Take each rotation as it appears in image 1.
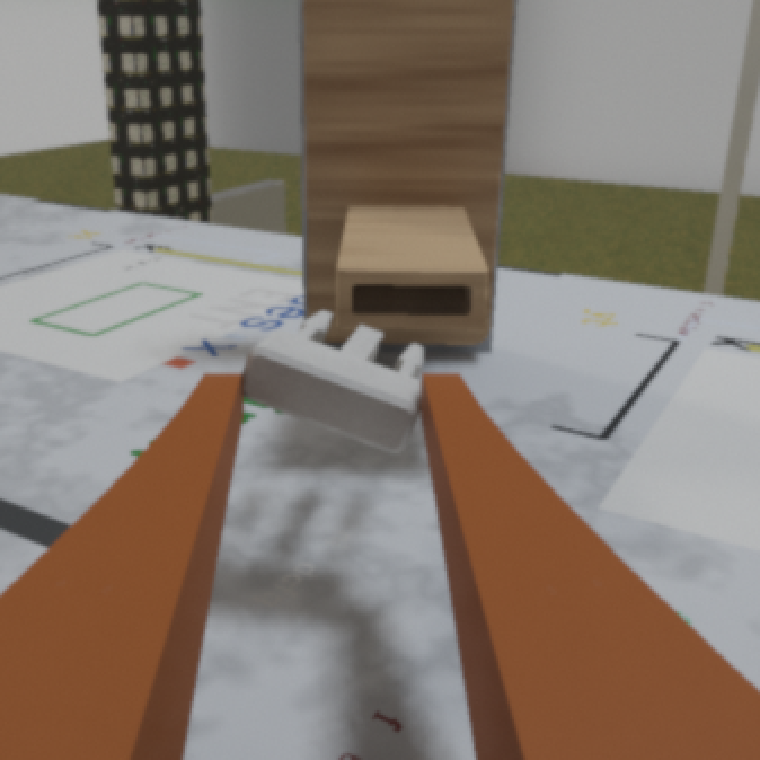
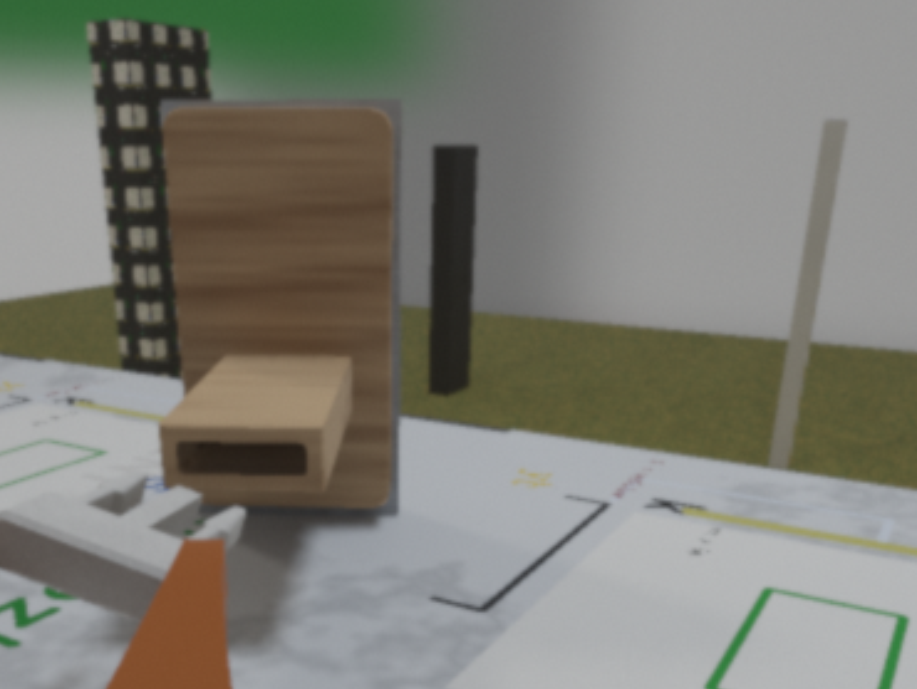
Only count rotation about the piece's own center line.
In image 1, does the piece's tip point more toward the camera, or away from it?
away

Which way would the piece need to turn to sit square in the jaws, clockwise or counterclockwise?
counterclockwise

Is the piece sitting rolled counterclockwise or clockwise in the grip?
clockwise
